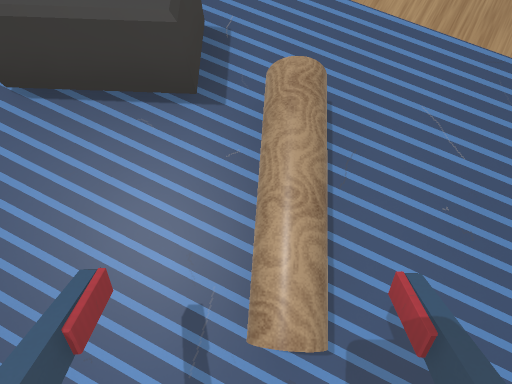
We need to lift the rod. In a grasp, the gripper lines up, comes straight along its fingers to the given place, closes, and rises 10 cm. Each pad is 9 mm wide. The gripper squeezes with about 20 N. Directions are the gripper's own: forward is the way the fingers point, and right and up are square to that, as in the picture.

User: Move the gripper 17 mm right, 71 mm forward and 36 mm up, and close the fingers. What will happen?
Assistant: The fingers miss it, and close on air.

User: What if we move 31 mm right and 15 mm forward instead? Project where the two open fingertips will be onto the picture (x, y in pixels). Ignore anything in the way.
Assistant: (222, 245) and (466, 248)

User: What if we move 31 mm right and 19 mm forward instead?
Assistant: (224, 236) and (459, 239)

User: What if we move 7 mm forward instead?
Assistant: (119, 260) and (382, 264)

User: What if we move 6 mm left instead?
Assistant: (89, 278) and (370, 281)

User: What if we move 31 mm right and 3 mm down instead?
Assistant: (220, 286) and (494, 289)
